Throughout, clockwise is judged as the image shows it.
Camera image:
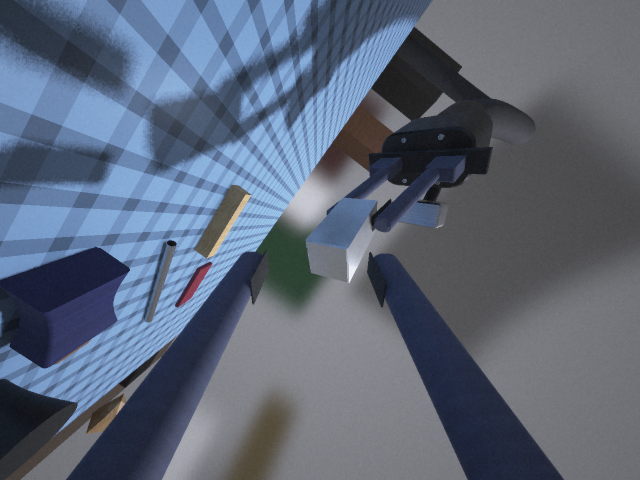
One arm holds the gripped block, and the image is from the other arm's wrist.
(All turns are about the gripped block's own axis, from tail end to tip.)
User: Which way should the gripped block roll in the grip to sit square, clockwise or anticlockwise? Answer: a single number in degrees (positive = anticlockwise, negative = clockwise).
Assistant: 6
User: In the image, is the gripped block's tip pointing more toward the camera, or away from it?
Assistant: Toward
